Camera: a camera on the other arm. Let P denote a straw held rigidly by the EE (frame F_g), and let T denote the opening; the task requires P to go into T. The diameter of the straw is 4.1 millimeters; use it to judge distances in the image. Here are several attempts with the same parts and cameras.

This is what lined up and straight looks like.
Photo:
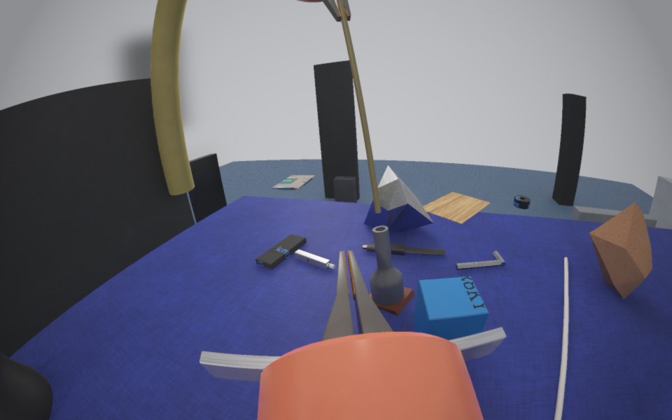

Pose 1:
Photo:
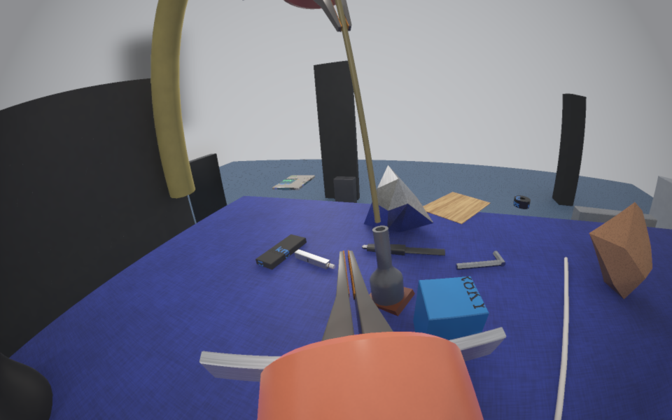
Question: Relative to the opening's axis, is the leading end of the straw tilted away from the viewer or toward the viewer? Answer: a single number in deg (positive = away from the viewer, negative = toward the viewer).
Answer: +0.1

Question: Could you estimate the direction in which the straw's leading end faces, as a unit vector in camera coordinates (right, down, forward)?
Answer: [0.18, 0.94, 0.30]

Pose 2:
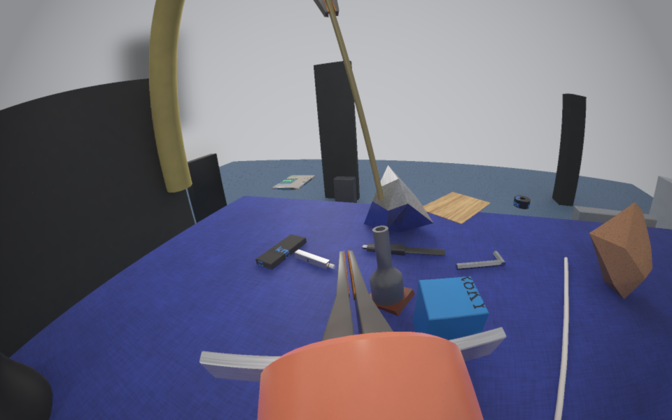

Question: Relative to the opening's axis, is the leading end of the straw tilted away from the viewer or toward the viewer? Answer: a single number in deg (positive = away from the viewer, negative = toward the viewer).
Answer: +1.5

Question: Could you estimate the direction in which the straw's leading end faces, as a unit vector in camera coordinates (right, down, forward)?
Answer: [0.26, 0.91, 0.31]

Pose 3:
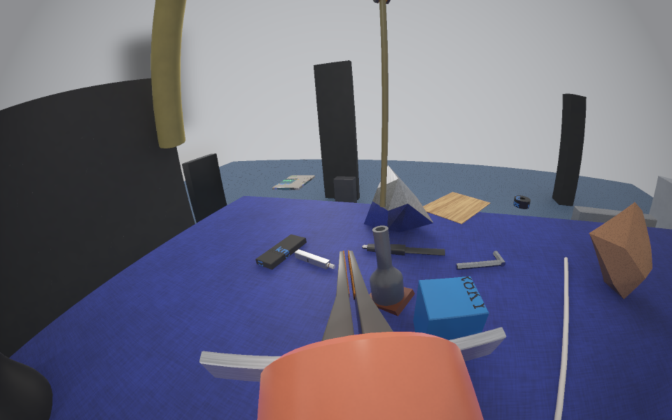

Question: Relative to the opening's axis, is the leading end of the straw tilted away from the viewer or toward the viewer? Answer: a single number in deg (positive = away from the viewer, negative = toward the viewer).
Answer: +7.3

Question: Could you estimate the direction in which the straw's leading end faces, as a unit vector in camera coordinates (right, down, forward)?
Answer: [0.03, 0.90, 0.44]

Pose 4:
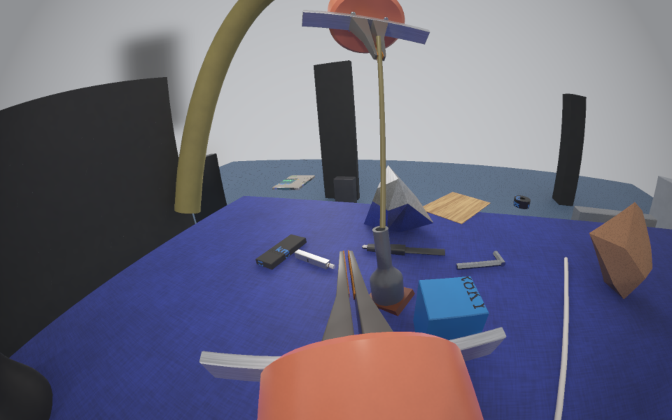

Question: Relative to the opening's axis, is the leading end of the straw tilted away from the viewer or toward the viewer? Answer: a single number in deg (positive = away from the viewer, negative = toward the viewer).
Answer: -20.0

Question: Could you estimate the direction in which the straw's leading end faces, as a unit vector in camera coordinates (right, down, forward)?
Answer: [-0.02, 1.00, -0.01]

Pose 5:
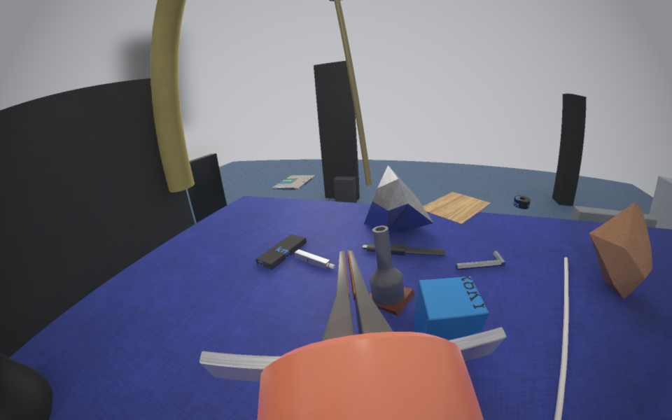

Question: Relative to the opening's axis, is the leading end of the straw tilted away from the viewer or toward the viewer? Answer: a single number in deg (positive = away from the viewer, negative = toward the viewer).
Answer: +1.3

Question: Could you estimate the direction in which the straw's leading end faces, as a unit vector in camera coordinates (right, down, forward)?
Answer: [0.17, 0.93, 0.32]

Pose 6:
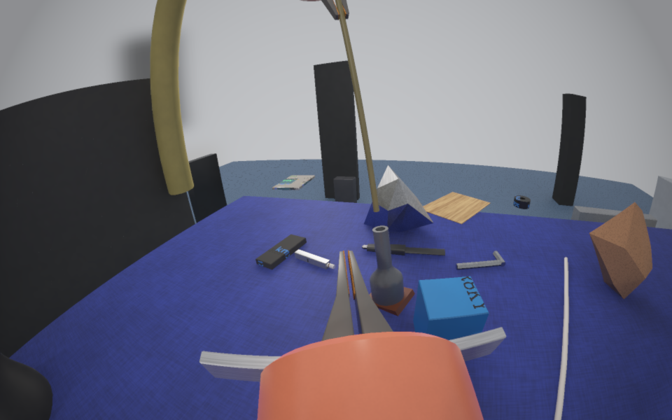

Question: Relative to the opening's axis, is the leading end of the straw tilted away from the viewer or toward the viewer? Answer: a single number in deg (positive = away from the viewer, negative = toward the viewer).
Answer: -0.1

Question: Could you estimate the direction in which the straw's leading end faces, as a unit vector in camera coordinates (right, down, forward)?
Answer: [0.18, 0.94, 0.30]

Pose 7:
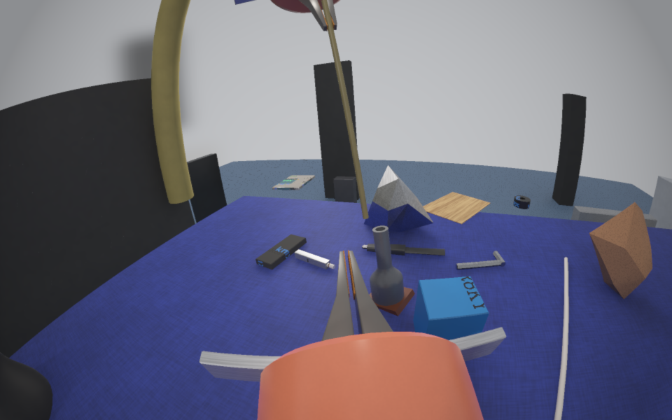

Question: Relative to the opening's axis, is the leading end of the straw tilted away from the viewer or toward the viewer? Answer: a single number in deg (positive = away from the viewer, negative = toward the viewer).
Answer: -2.5

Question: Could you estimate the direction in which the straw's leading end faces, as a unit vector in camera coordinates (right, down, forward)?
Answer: [0.18, 0.95, 0.26]
